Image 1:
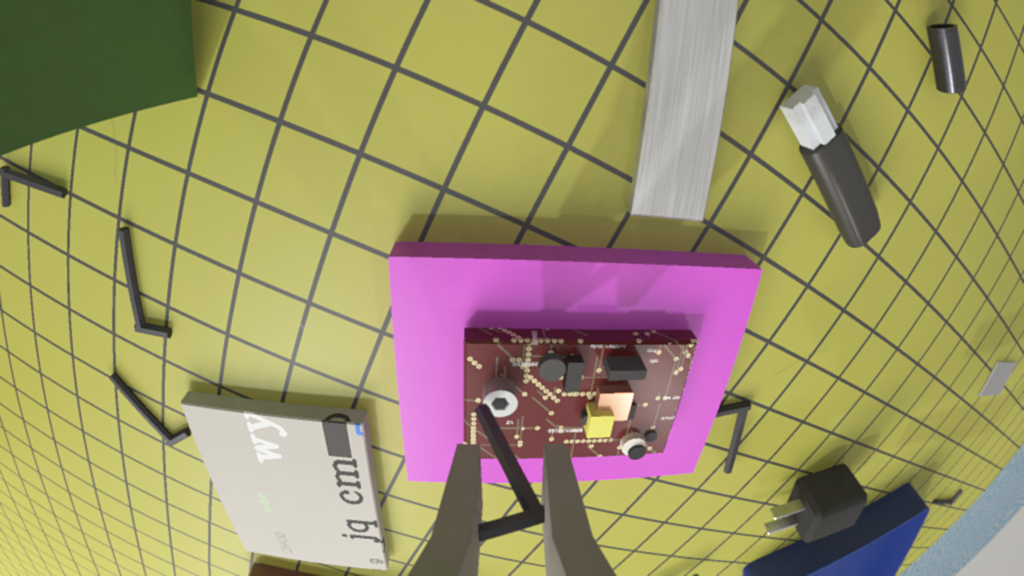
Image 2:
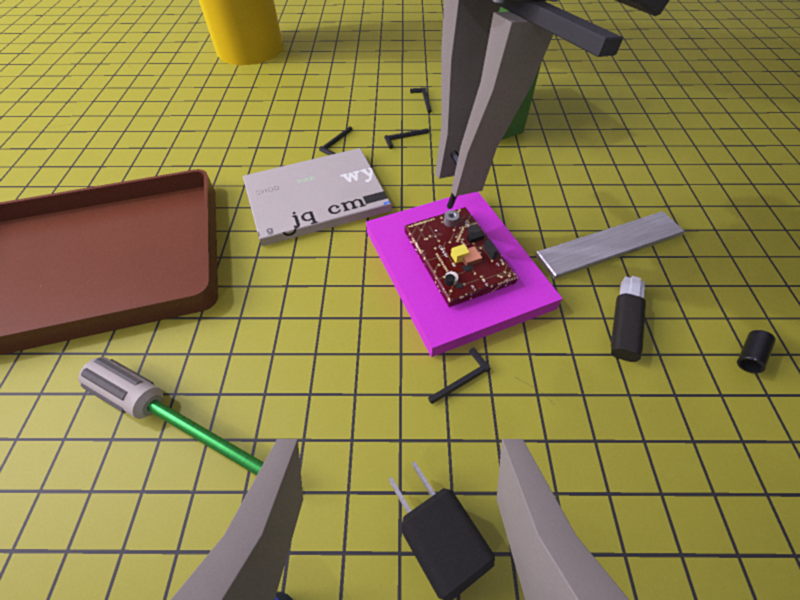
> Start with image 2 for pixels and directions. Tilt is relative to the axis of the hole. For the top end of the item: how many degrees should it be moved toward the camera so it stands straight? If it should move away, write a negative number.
-15°
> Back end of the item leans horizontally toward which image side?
Right
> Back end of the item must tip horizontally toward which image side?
Left
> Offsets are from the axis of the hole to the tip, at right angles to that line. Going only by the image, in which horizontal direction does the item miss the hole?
Leftward
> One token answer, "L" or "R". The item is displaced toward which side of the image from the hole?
L
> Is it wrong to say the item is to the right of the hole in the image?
Yes
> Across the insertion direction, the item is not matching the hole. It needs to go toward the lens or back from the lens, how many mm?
Toward the lens, 5 mm.
